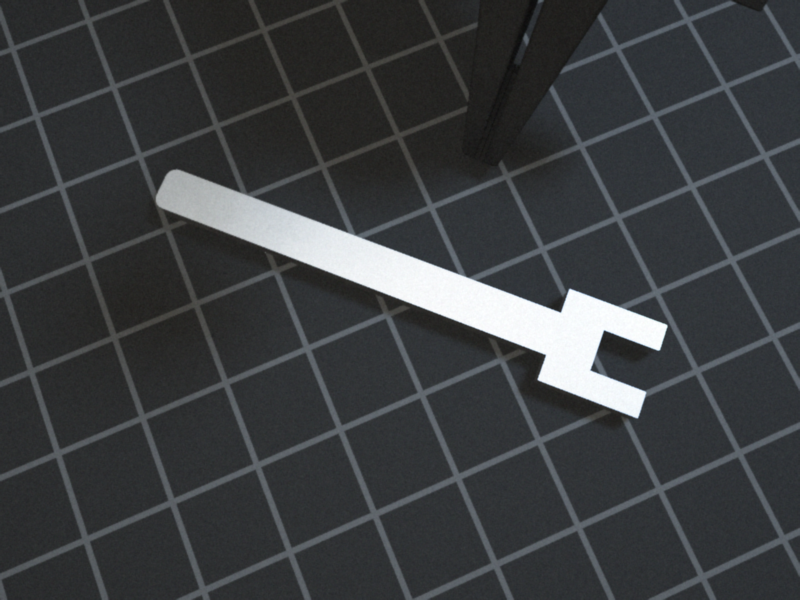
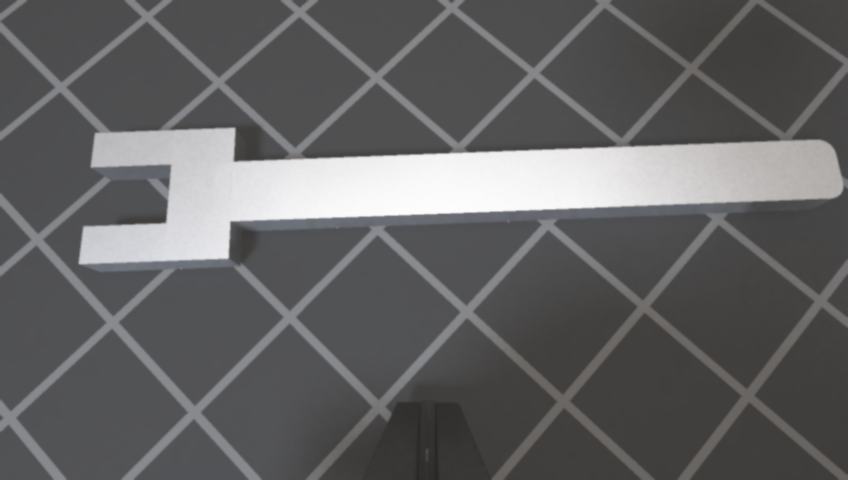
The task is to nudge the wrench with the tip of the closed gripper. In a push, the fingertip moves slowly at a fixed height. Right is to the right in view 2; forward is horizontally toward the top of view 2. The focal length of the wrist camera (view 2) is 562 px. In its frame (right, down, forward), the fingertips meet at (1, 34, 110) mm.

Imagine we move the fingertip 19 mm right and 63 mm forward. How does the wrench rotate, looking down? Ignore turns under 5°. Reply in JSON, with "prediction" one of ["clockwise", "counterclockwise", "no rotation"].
{"prediction": "counterclockwise"}

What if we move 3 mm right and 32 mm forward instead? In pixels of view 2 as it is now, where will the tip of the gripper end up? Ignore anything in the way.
(441, 254)

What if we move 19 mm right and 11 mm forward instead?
(519, 356)
